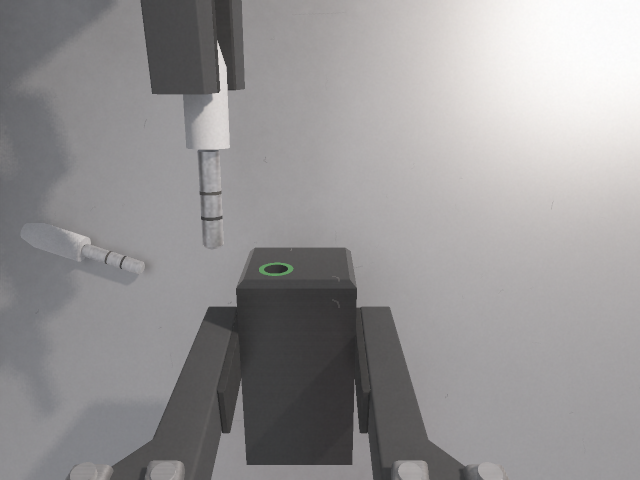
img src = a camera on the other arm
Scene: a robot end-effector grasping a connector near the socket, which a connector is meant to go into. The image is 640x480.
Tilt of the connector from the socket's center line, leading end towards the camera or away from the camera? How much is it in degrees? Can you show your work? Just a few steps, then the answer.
Leading end at (213, 247)
30 mm back along its center line: (208, 147)
If it were straight, that would be at (206, 148)
The difference has a component of 1.1 px away from the camera
At about 0.55 px/mm, that's 1.1 / 0.55 = 2.0 mm
Its back end leans asin(2.0 / 30) = 4° that way, so its leading end points towards the camera
Final answer: towards, 4 degrees

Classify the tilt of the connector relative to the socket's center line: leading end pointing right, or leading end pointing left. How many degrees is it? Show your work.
Leading end at (213, 247)
30 mm back along its center line: (208, 147)
If it were straight, that would be at (206, 148)
The difference has a component of 1.8 px right
At about 3.55 px/mm, that's 1.8 / 3.55 = 0.5 mm
Its back end leans asin(0.5 / 30) = 1° that way, so its leading end points left
Final answer: left, 1 degree

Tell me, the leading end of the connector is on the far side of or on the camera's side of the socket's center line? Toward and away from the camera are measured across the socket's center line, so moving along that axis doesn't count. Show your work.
Leading end at (213, 247), socket at (276, 269)
Gap along the axis ≈ 1.6 mm
Pushed straight in, it lands at (213, 252)
Its miss has a component of 20.5 px away from the camera
Scale that way ≈ 1.23 px/mm
Offset = 20.5 / 1.23 = 16.7 mm
Final answer: far side

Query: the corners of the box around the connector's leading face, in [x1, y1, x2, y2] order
[206, 245, 220, 249]

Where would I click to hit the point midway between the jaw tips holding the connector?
(203, 91)

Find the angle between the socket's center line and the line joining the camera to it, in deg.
68 degrees

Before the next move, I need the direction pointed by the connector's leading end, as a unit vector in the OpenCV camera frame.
[-0.01, 0.97, 0.26]

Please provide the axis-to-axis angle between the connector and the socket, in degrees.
4 degrees
